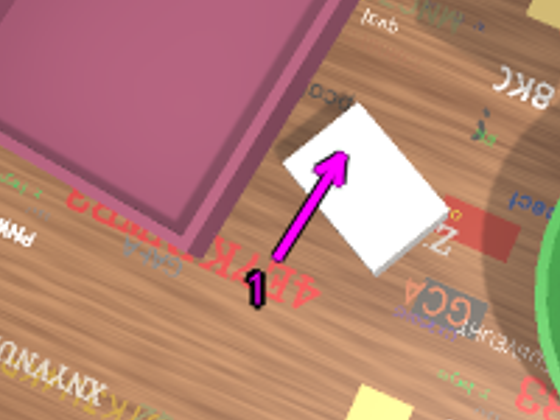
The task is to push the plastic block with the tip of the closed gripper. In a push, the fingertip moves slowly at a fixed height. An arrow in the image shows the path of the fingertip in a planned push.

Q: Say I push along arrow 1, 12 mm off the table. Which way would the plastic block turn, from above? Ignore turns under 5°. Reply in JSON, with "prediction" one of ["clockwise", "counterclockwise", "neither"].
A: {"prediction": "clockwise"}

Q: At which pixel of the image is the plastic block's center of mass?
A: [367, 191]

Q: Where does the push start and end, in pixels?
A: From [277, 256] to [340, 157]
